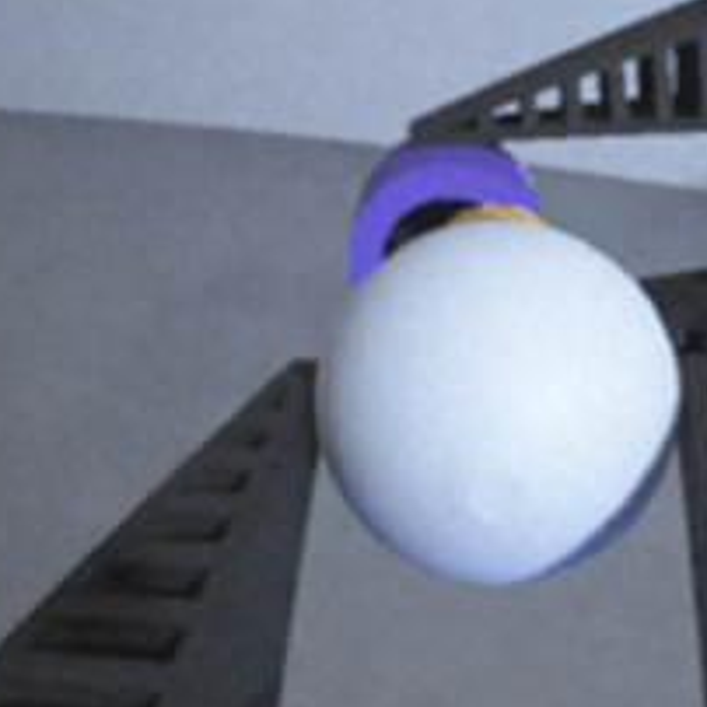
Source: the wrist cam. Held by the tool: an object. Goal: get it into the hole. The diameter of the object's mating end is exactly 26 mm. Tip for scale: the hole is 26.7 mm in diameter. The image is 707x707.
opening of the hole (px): [449, 262]
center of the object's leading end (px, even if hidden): [495, 268]
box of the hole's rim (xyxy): [381, 197, 516, 323]
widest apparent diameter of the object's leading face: 127 px
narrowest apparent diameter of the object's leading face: 120 px
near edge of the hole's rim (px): [442, 197]
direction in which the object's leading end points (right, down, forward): [-0.03, -0.40, 0.91]
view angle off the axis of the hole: 21 degrees
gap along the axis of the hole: 11.1 mm
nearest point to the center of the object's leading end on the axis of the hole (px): [449, 283]
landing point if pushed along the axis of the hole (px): [492, 247]
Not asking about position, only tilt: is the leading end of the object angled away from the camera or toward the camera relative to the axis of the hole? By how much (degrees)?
away, 3 degrees
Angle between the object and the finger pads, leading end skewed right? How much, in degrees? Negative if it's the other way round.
-2
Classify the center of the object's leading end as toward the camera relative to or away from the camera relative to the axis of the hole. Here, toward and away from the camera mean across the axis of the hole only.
toward
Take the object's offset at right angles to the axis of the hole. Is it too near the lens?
Yes
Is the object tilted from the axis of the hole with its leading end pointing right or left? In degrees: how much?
right, 3 degrees
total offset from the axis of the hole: 9.0 mm
